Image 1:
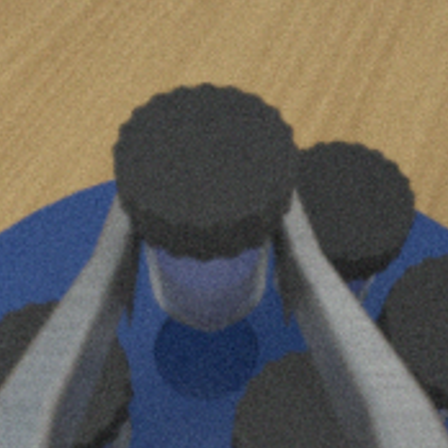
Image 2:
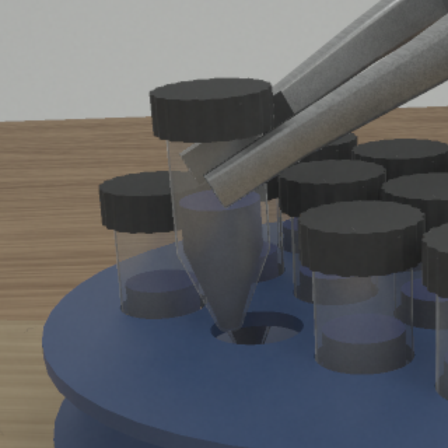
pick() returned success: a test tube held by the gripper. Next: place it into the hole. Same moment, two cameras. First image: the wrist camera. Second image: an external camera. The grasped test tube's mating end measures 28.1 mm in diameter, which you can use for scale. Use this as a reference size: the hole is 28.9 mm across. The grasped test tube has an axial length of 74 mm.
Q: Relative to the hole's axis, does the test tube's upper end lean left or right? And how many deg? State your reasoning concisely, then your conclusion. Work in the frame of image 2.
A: Tip at (230,327)
50 mm back along its center line: (217,169)
If it were straight, that would be at (219,168)
The difference has a component of 2.6 px left
At about 3.42 px/mm, that's 2.6 / 3.42 = 0.8 mm
Its upper end leans asin(0.8 / 50) = 1° that way, so its tip points right
So: 1° left

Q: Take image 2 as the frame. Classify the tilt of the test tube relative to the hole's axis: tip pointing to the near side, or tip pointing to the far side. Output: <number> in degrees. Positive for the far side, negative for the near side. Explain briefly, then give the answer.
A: If it were straight, the test tube would be seen about 69° from end-on
It's seen about 68° from end-on
Its upper end leans 69 - 68 = 1° to the near side, so its tip points to the far side
So: 1

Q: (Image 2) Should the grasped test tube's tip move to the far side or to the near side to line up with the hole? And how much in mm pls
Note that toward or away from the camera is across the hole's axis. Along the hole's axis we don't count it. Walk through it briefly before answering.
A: Image 2: tip at (230,327), hole at (257,327)
Image 1: tip at (209,321), hole at (206,350)
Let g be the gap along the axis, d the offset away from image 2's camera, and s the offset to the right in image 2
s ≈ -8.3 mm
In image 2 it looks 0.5 mm out along the axis: 0.94 g + 0.35 d = 0.5
In image 1 it looks 0.8 mm across the axis (right is positive): 0.98 d - 0.22 s = 0.8
Solving: g = 0.9 mm, d = -1.0 mm
So: 1.0 mm to the far side
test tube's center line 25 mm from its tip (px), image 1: (208,277)
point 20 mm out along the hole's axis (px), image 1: (206,319)
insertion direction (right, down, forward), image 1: [0.01, 0.53, 0.85]
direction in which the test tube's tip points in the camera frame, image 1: [0.03, 0.55, 0.84]
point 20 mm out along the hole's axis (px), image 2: (253,265)
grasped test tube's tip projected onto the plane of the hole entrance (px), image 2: (230,330)
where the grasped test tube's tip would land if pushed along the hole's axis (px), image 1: (209,322)

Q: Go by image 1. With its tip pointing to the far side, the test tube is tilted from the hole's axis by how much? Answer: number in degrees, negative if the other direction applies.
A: -1
